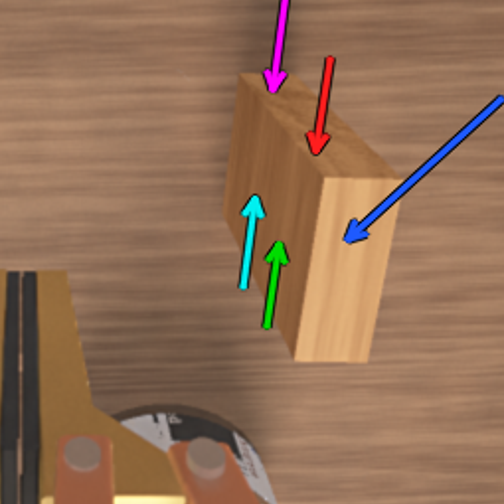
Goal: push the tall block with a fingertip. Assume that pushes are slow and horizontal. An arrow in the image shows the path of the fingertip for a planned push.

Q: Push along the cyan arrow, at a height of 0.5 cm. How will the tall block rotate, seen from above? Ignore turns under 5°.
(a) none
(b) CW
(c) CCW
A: a
